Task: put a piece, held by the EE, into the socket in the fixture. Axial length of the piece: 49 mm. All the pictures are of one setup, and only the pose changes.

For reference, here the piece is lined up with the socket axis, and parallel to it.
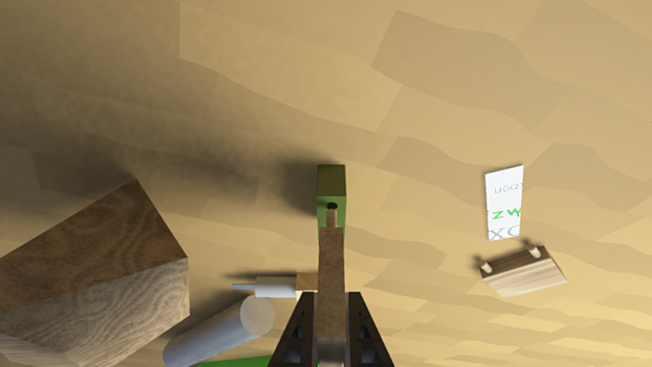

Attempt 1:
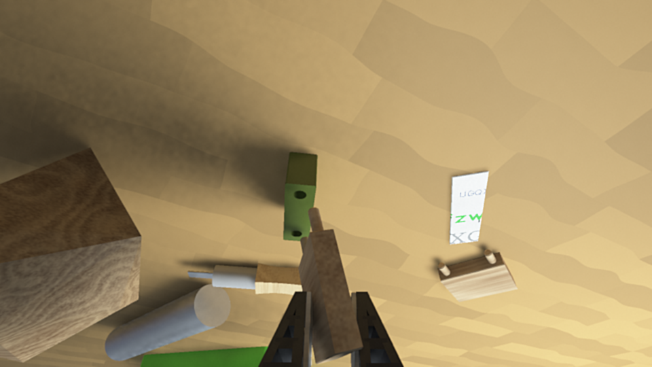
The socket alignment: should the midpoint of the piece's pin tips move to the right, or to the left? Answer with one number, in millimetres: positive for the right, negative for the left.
-4
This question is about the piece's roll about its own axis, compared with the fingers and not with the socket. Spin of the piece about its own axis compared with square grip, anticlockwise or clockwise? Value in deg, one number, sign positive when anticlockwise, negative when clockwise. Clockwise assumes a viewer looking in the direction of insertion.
-11
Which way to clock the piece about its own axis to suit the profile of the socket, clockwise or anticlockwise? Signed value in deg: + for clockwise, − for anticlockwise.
-2
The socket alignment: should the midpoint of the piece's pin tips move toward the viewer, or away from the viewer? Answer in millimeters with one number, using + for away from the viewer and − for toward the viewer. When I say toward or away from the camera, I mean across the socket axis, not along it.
2

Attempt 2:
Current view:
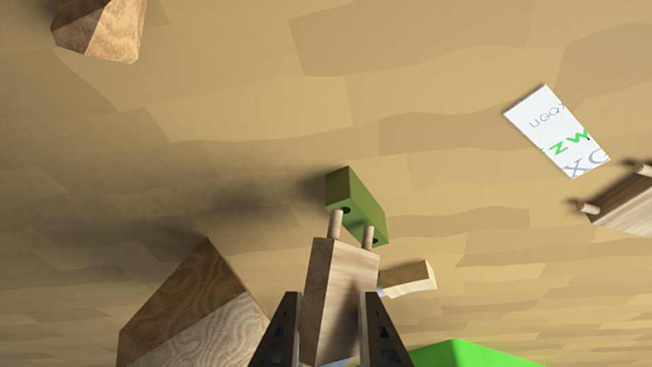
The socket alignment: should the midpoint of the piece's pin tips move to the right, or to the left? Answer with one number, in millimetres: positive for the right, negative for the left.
2
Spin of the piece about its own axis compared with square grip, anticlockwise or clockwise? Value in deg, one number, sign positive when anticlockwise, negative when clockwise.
31
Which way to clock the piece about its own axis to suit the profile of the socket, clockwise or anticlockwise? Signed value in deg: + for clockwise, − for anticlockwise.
-1
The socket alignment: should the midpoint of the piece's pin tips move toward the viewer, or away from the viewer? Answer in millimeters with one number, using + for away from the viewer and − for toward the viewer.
15
